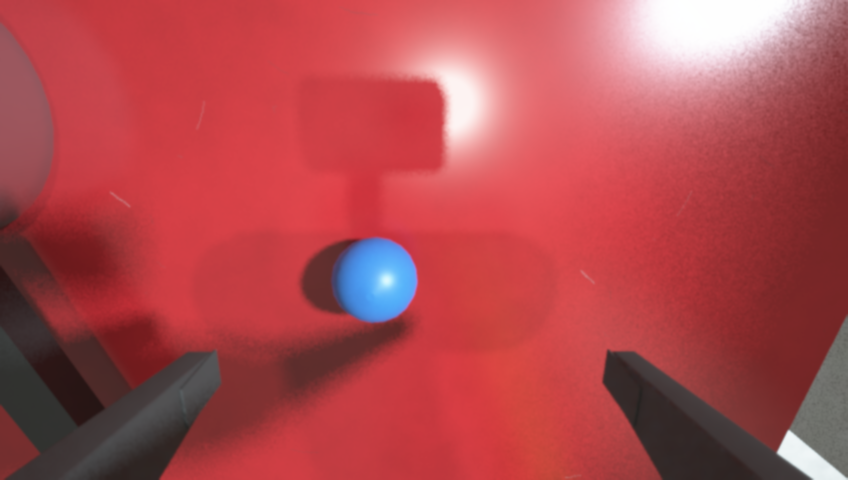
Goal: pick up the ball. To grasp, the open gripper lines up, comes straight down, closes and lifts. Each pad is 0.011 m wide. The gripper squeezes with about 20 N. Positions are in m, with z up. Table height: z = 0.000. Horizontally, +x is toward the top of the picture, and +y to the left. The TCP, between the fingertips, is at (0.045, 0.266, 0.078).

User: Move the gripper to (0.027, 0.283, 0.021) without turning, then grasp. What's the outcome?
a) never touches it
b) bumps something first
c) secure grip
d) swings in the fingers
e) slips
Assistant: e
